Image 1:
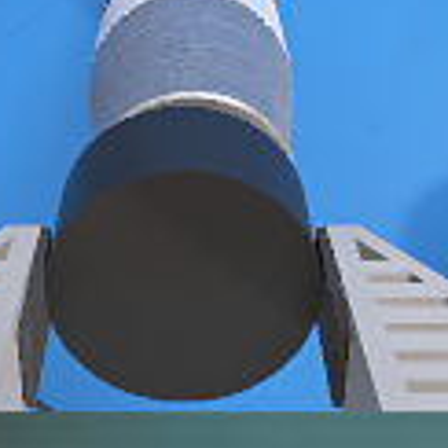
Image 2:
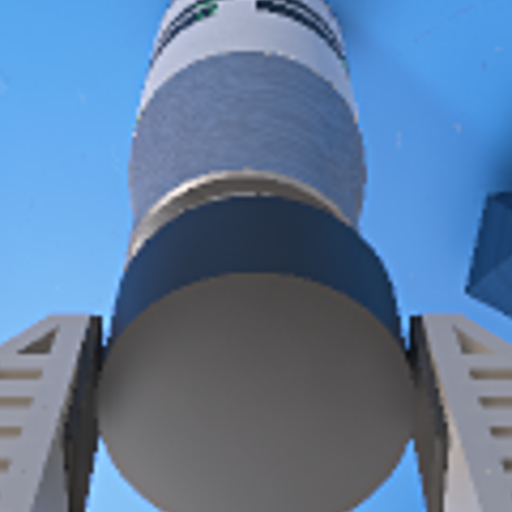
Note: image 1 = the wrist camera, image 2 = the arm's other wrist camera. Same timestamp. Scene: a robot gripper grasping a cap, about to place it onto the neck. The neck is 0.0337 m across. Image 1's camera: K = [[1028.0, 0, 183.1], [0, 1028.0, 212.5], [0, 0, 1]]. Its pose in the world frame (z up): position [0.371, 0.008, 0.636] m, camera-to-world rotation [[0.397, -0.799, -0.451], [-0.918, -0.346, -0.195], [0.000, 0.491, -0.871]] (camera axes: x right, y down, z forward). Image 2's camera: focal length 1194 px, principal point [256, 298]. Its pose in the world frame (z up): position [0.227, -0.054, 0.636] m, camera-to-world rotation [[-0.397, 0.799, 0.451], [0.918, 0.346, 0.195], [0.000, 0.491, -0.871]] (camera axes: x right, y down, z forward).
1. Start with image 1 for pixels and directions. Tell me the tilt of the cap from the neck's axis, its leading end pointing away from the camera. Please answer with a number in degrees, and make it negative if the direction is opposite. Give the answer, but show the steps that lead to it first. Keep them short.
If it were straight, the cap would be seen about 30° from end-on
It's seen about 30° from end-on
Its tail end leans 30 - 30 = 0°
=> 0

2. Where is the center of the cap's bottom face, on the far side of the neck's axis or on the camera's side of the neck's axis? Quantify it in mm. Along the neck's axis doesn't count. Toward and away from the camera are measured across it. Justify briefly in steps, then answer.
Image 1: leading end at [183, 218], neck at [192, 191]
Image 2: leading end at [256, 323], neck at [245, 283]
Let g be the gap along the axis, d the offset away from image 1's camera, and s the offset to the right in image 1
s ≈ -1.5 mm
In image 1 it looks 4.1 mm out along the axis: 0.47 g + 0.88 d + 0.01 s = 4.1
In image 2 it looks 5.2 mm out along the axis: 0.48 g - 0.88 d + 0.02 s = 5.2
Solving: g = 9.8 mm, d = -0.6 mm
=> camera's side, 0.6 mm
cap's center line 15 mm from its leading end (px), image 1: [183, 272]
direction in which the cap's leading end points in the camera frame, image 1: [0.00, -0.49, 0.87]
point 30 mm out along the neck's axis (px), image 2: [243, 408]
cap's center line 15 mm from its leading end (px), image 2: [256, 387]
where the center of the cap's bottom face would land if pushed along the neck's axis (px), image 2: [256, 287]
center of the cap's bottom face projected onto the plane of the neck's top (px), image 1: [183, 188]

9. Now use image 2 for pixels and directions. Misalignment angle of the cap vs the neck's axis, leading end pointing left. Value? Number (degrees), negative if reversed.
0

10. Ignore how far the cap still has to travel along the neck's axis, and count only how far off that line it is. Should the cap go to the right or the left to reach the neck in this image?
The left

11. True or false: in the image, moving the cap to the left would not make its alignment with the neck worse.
True
